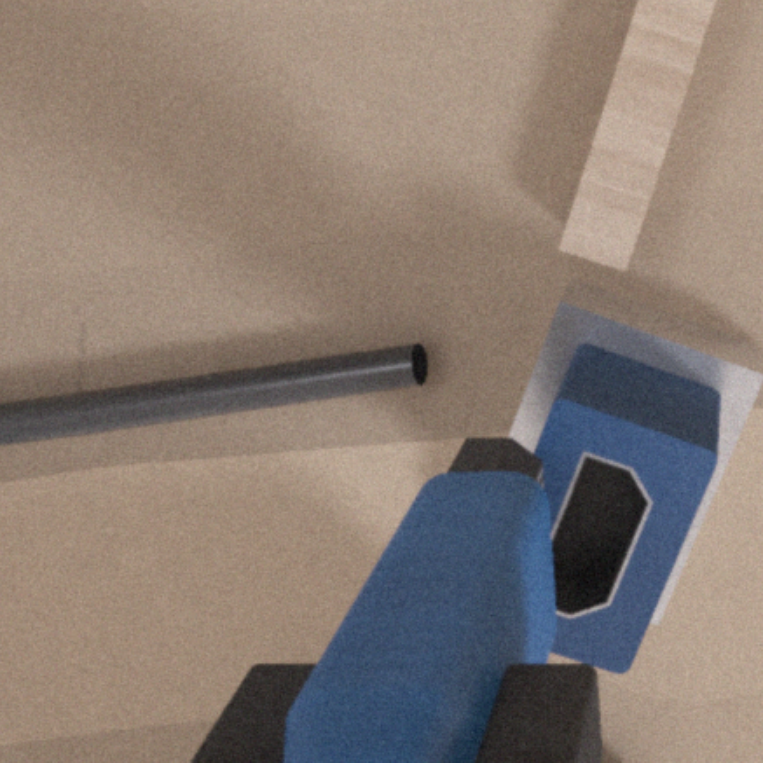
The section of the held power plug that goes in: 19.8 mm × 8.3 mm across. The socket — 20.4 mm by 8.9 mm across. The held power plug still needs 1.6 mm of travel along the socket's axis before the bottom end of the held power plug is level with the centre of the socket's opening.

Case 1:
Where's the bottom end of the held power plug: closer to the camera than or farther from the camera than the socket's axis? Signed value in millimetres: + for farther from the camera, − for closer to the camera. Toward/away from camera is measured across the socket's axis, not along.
-1.7

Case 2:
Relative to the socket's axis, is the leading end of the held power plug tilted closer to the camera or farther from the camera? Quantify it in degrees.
2.5 degrees closer

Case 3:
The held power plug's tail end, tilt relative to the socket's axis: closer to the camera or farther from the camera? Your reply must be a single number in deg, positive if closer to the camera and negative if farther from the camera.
-2.5

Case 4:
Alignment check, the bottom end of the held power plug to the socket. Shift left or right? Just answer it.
right

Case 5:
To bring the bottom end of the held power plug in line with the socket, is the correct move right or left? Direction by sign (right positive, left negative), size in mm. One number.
10.1

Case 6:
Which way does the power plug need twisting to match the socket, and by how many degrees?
Clockwise, 22.1°

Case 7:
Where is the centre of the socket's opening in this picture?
(592, 541)

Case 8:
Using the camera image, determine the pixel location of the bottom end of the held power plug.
(510, 513)

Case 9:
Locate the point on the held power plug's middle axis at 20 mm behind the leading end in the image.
(456, 641)

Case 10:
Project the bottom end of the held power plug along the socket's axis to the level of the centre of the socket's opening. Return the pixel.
(513, 505)
